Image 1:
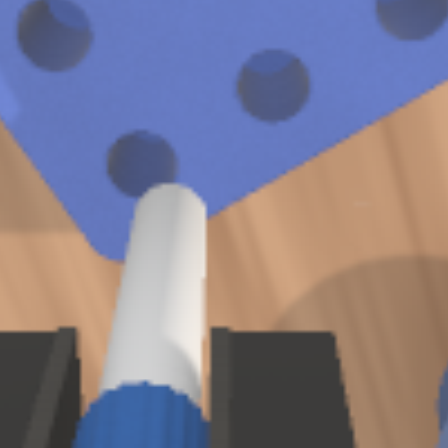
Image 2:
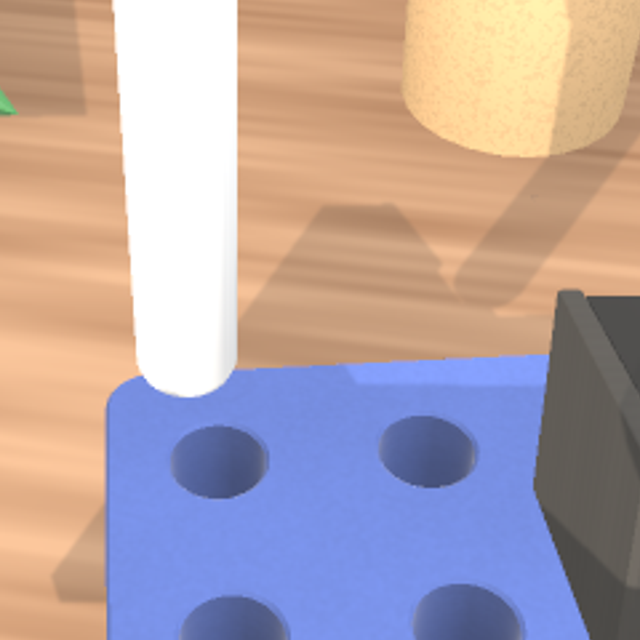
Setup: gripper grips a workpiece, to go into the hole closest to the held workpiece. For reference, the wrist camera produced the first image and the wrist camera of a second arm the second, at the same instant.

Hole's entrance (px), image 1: (142, 167)
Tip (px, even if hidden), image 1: (171, 215)
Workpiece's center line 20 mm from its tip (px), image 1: (162, 285)
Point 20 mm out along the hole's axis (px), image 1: (130, 222)
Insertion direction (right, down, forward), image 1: [0.00, -0.43, 0.90]
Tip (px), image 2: (187, 364)
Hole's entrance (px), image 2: (217, 458)
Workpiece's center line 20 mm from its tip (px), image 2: (181, 178)
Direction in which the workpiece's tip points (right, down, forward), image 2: [0.02, 0.75, 0.66]
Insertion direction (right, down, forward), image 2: [0.02, 0.75, 0.66]
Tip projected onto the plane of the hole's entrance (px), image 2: (191, 489)
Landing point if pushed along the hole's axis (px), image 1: (176, 170)
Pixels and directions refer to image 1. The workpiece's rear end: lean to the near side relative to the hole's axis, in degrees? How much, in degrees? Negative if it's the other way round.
0
